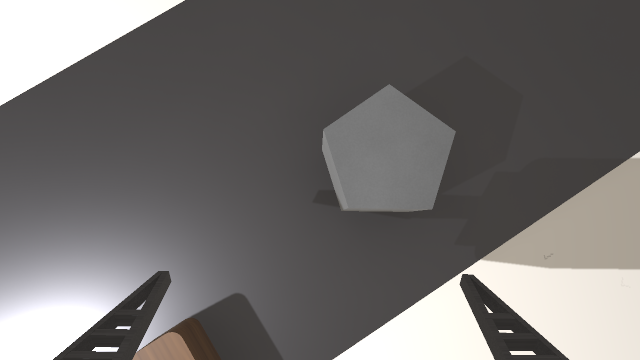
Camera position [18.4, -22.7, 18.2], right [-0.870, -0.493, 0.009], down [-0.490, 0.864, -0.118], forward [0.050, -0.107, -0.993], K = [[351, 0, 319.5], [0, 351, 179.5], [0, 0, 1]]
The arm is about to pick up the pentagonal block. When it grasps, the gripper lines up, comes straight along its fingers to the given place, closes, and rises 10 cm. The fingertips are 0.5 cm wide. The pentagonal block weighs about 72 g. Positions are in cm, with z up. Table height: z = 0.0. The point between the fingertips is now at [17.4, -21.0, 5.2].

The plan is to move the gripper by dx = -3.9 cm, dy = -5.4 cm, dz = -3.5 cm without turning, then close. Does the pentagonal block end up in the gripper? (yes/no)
no
